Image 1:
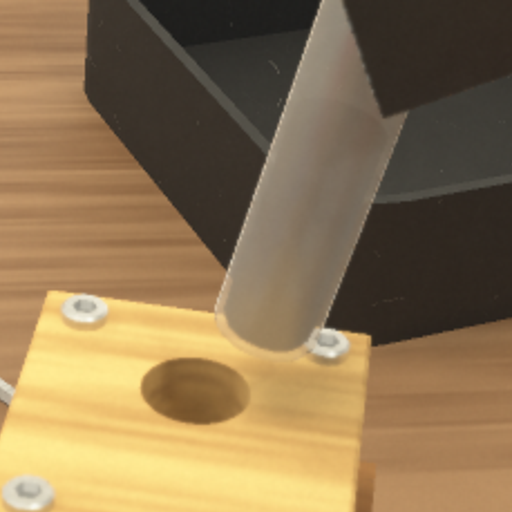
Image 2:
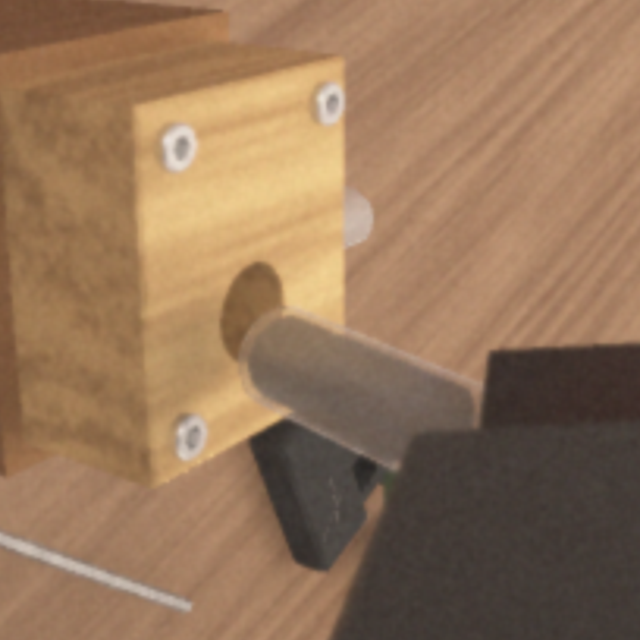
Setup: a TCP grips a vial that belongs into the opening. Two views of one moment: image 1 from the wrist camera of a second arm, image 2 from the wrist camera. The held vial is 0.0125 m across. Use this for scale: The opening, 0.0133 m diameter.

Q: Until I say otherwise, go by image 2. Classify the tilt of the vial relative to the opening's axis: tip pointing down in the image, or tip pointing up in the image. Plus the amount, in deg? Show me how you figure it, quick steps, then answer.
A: Tip at [273, 353]
20 mm back along its center line: [391, 407]
If it were straight, that would be at [412, 388]
The difference has a component of 22.2 px down in the image
At about 8.82 px/mm, that's 22.2 / 8.82 = 2.5 mm
Its rear end leans asin(2.5 / 20) = 7° that way, so its tip points up in the image
So: up, 7 deg
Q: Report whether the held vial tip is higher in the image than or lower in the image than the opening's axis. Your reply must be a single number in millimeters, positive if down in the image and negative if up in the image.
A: 4.2
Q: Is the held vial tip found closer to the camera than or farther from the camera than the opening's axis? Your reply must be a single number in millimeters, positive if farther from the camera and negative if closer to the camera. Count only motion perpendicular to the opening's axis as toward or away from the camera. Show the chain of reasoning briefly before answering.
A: Image 2: tip at [273, 353], opening at [252, 312]
Image 1: tip at [263, 332], opening at [195, 390]
Let g be the gap along the axis, d the offset away from image 2's camera, and s the offset downward in image 2
s ≈ 4.2 mm
In image 2 it looks 3.6 mm out along the axis: 0.81 g + 0.59 d - 0.01 s = 3.6
In image 1 it looks 7.1 mm across the axis (right is positive): -0.87 d + 0.49 s = 7.1
Solving: g = 8.7 mm, d = -5.8 mm
So: -5.8
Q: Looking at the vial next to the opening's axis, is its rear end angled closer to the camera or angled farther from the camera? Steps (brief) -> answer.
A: Tip at [273, 353]
20 mm back along its center line: [391, 407]
If it were straight, that would be at [412, 388]
The difference has a component of 13.2 px closer to the camera
At about 4.37 px/mm, that's 13.2 / 4.37 = 3.0 mm
Its rear end leans asin(3.0 / 20) = 9° that way, so its tip points farther from the camera
So: closer
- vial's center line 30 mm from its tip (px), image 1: [347, 105]
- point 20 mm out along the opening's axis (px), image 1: [210, 247]
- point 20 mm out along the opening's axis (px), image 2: [383, 344]
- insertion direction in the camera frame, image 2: [-0.87, -0.14, 0.47]
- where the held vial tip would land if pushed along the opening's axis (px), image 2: [218, 338]
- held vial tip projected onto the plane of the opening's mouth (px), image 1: [255, 392]
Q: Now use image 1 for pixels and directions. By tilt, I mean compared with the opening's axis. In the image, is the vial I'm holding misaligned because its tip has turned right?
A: No
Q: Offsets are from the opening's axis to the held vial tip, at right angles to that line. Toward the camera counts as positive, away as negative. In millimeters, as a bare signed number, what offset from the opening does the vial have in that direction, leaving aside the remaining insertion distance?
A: -1.0
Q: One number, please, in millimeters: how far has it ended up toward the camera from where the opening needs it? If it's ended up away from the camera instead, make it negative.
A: -1.0 mm
